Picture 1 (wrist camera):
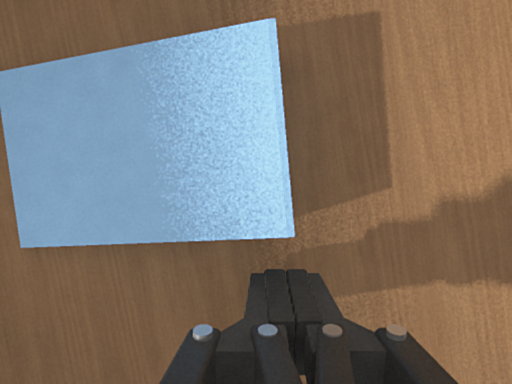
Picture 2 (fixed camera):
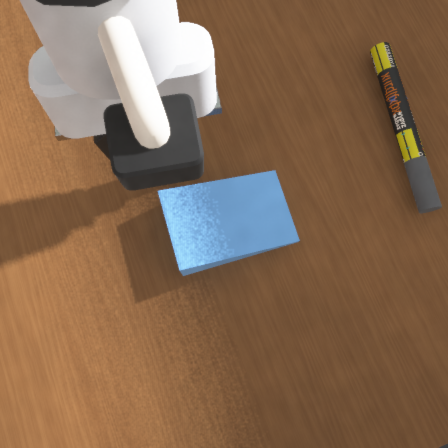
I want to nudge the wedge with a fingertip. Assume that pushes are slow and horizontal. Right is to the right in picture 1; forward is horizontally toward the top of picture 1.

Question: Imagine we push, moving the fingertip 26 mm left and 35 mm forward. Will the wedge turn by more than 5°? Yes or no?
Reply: No
